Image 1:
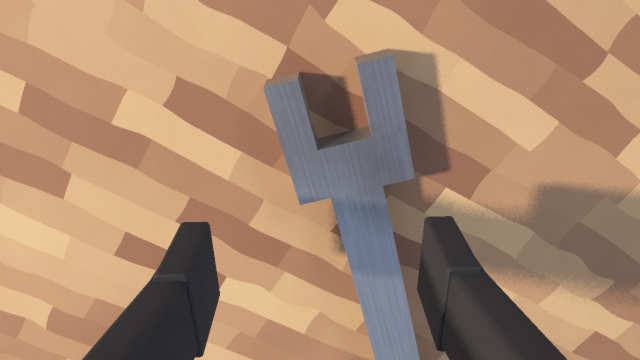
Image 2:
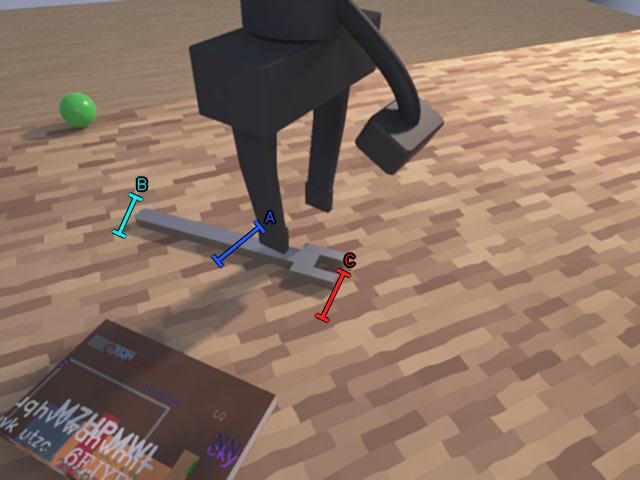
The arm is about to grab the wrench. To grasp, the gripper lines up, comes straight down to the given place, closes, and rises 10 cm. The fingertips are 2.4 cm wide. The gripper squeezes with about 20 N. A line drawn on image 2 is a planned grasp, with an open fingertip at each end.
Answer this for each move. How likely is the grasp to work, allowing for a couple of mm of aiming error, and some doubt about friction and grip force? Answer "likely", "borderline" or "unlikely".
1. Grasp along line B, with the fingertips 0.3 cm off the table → unlikely
